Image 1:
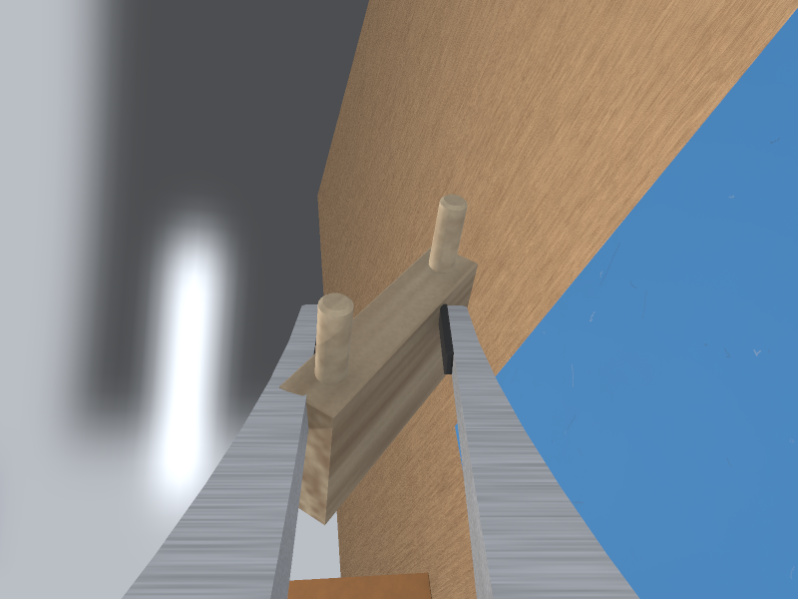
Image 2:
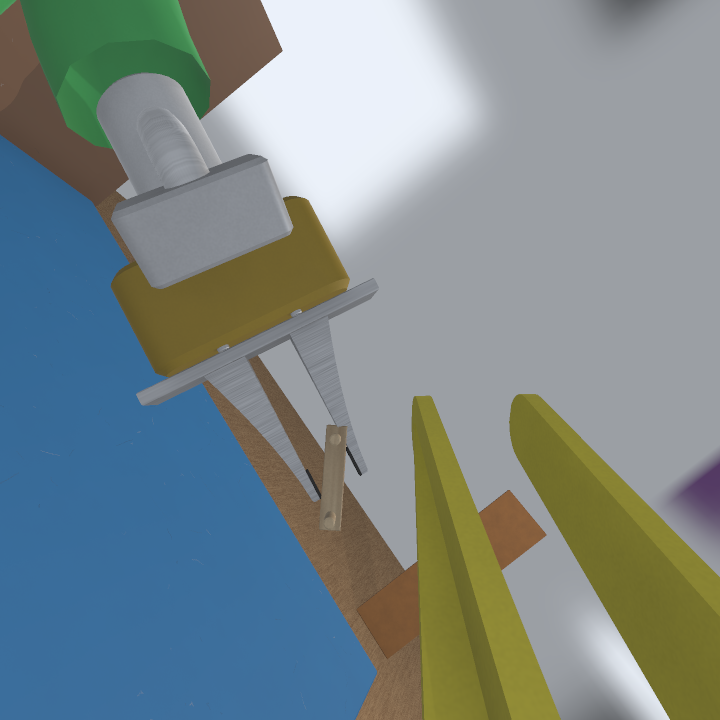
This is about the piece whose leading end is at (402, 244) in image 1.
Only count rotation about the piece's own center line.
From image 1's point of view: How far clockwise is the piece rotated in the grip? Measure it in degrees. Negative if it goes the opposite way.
32
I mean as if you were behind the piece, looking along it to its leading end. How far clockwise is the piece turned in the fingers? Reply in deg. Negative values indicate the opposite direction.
-32
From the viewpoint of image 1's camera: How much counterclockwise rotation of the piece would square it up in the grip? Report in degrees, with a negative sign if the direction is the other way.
32
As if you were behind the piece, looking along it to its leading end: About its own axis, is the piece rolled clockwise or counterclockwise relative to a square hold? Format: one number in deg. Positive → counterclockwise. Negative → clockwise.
32
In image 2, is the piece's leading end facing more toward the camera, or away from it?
Toward
